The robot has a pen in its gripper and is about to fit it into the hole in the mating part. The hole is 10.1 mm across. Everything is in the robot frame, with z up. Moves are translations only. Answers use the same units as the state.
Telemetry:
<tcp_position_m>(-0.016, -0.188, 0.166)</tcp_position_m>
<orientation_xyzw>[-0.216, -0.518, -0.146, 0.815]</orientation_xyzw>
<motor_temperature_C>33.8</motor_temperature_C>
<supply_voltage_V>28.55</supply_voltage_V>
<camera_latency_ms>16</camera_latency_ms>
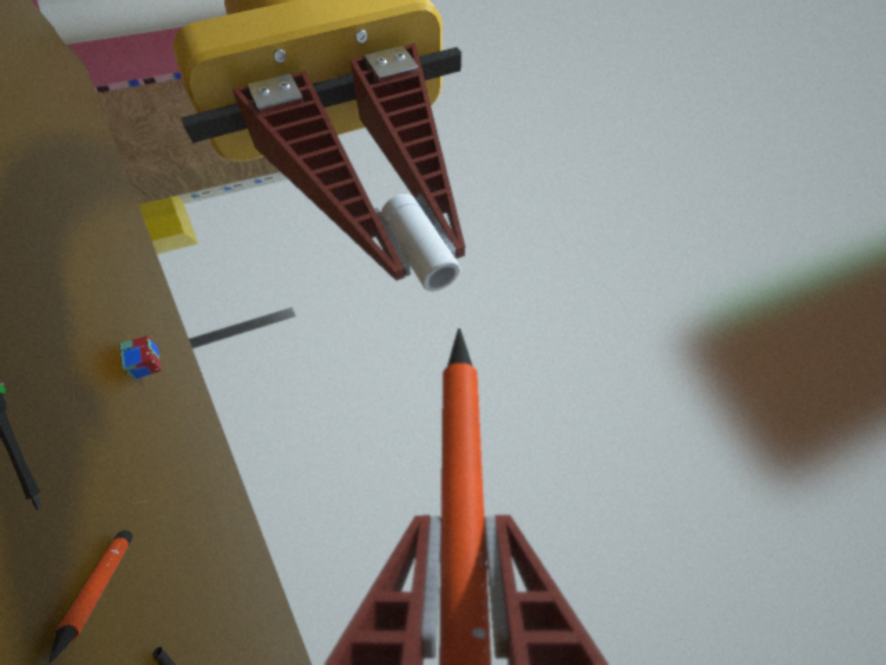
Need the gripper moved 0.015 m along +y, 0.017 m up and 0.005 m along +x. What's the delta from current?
(0.005, 0.015, 0.017)
